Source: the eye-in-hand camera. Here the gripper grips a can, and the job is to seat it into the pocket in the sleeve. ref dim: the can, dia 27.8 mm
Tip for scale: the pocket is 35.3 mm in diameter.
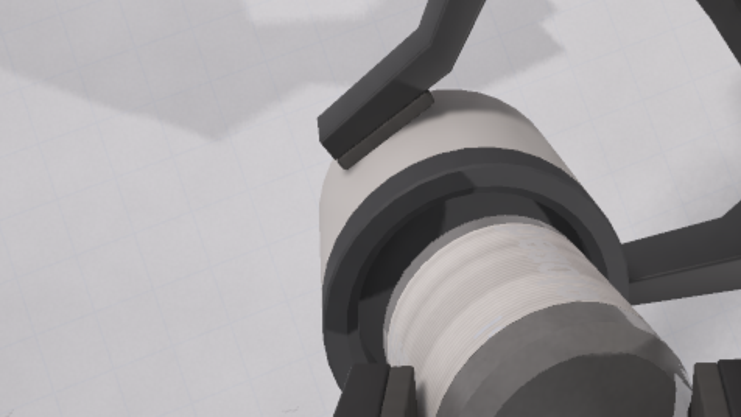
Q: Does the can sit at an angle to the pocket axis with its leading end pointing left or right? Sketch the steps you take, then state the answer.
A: Leading end at (486, 310)
20 mm back along its center line: (542, 398)
If it were straight, that would be at (521, 402)
The difference has a component of 21.1 px right
At about 9.29 px/mm, that's 21.1 / 9.29 = 2.3 mm
Its back end leans asin(2.3 / 20) = 7° that way, so its leading end points left
Answer: Left
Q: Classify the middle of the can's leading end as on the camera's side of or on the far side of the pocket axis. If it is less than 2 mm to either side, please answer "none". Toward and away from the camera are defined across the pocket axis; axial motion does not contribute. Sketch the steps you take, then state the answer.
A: Leading end at (486, 310), pocket at (483, 312)
Gap along the axis ≈ 11.6 mm
Pushed straight in, it lands at (471, 269)
Its miss has a component of 43.9 px towards the camera
Scale that way ≈ 6.25 px/mm
Offset = 43.9 / 6.25 = 7.0 mm
Answer: Camera's side
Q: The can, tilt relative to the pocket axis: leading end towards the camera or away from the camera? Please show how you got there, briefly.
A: Leading end at (486, 310)
20 mm back along its center line: (542, 398)
If it were straight, that would be at (521, 402)
The difference has a component of 6.4 px away from the camera
At about 7.85 px/mm, that's 6.4 / 7.85 = 0.8 mm
Its back end leans asin(0.8 / 20) = 2° that way, so its leading end points towards the camera
Answer: Towards
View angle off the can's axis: 34 degrees
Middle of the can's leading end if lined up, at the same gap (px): (499, 356)
